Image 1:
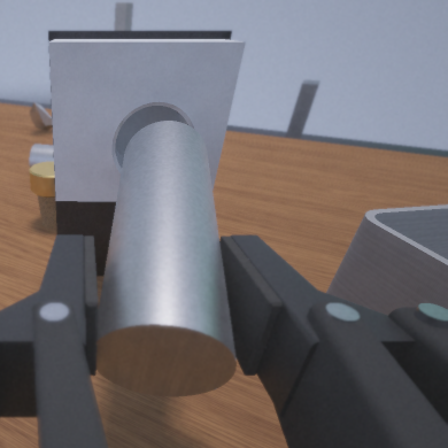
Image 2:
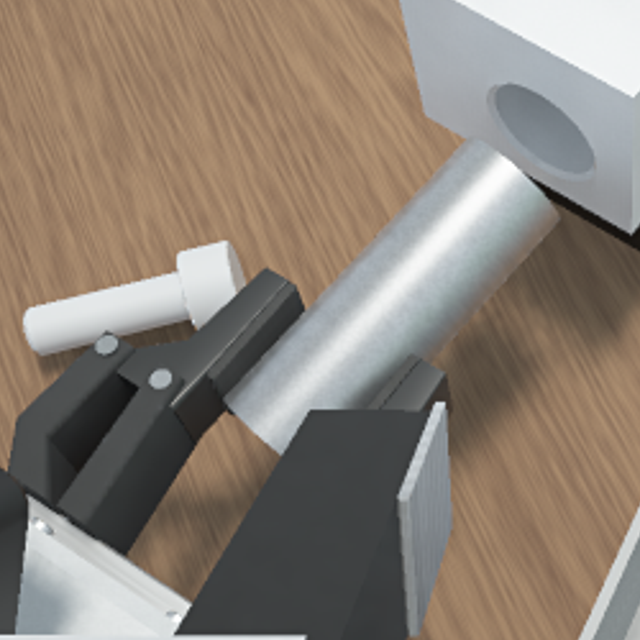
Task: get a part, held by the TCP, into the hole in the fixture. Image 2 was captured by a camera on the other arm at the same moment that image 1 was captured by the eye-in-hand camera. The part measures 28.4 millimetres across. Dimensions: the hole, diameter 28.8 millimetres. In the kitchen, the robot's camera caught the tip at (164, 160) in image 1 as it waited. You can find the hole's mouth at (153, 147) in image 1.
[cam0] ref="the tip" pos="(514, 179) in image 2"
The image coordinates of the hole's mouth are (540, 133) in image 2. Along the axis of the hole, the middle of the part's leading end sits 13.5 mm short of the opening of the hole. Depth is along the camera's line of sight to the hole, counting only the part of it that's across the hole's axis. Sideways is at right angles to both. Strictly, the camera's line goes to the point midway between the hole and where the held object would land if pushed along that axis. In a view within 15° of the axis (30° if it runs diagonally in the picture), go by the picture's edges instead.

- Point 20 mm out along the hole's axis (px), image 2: (490, 193)

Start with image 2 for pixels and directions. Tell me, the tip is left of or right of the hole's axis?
Right
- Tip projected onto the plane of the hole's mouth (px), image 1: (158, 149)

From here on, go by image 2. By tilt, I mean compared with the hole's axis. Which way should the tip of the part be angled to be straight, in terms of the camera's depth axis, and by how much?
Away from the camera, 15°
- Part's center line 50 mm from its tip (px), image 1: (162, 262)
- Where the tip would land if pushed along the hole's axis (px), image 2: (547, 139)
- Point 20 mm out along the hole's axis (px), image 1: (161, 164)
